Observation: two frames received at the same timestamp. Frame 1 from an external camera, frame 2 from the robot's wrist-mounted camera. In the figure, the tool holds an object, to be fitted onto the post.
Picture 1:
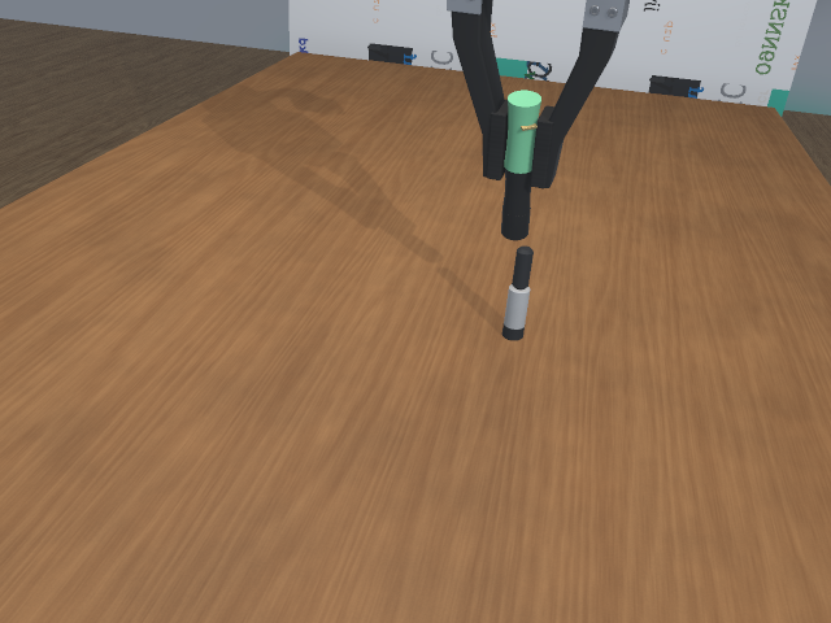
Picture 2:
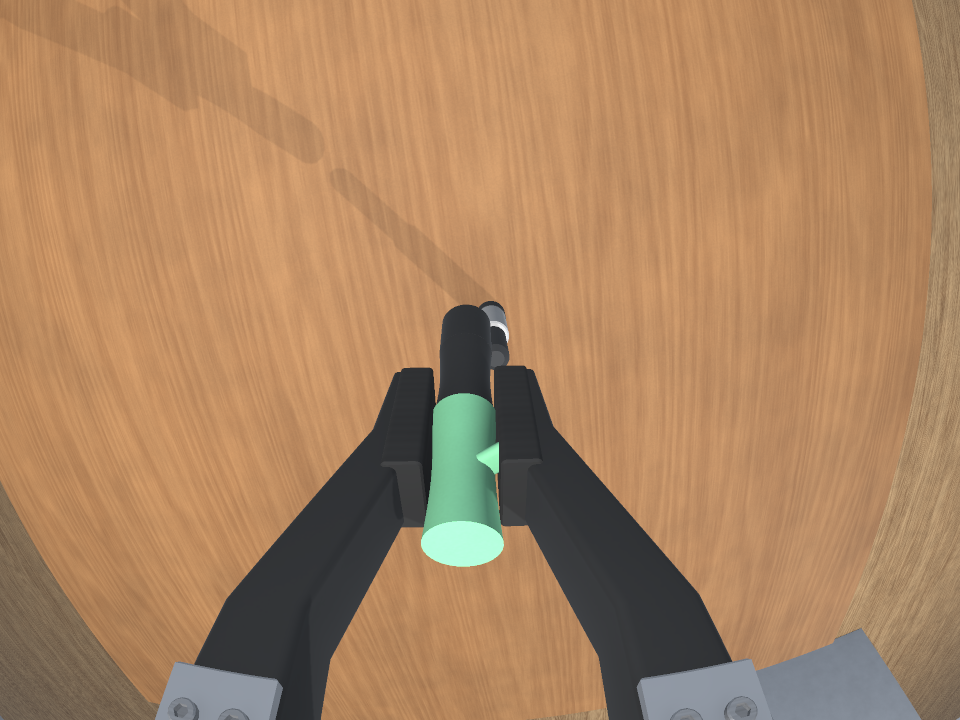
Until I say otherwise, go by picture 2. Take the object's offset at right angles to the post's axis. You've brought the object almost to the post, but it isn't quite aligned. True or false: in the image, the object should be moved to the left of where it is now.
False

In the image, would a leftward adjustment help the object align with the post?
No

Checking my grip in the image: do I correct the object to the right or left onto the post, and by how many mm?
Right, 9.6 mm

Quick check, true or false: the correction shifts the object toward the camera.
False

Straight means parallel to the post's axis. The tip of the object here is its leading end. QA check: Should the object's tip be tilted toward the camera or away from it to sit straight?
The tip should be tilted 15° away from the camera.
